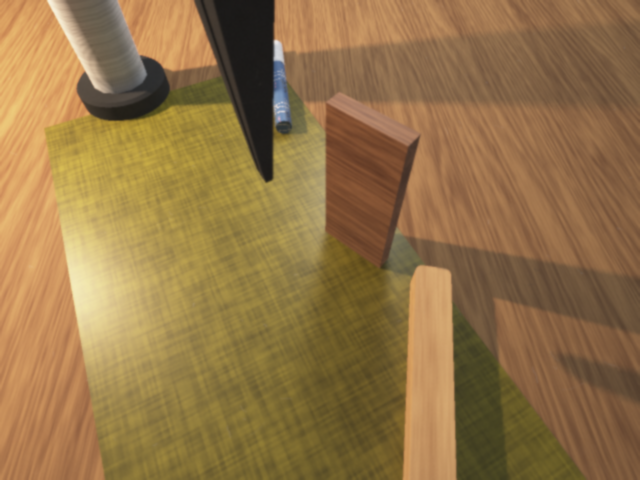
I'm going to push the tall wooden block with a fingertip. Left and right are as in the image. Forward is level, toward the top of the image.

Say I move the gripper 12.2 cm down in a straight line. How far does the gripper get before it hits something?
About 10.1 cm
